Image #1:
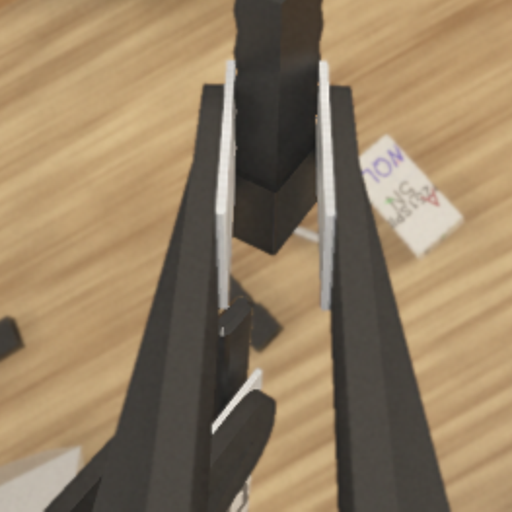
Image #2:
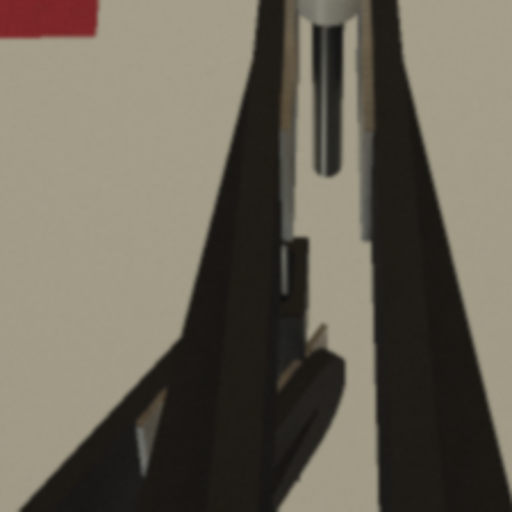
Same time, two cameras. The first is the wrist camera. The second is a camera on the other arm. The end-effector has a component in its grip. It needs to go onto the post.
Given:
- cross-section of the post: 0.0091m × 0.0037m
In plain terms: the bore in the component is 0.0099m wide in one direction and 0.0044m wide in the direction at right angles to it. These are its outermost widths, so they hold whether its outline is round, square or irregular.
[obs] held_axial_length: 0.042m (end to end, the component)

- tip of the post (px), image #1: (232, 311)
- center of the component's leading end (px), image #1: (274, 215)
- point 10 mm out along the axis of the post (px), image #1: (235, 266)
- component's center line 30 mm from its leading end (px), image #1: (279, 53)
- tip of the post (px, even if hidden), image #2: (327, 152)
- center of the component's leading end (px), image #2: (278, 273)
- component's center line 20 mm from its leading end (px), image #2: (280, 361)
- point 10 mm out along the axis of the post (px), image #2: (327, 201)
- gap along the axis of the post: 25.0 mm
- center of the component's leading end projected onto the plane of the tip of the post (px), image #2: (274, 158)
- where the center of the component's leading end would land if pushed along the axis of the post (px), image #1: (264, 335)
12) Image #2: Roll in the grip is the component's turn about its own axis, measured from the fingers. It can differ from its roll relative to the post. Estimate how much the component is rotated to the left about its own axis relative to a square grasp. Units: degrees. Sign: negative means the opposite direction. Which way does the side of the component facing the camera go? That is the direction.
-30
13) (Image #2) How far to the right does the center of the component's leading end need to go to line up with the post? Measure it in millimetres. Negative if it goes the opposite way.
6.8
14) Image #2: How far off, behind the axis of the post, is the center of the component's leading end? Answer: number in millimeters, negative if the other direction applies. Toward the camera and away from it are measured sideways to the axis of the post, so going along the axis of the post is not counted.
-0.8
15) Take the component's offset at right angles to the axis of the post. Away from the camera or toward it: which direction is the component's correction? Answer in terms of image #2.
Away from the camera.
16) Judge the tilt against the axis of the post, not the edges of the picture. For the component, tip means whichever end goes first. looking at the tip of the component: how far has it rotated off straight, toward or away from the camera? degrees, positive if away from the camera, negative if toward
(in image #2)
+5°
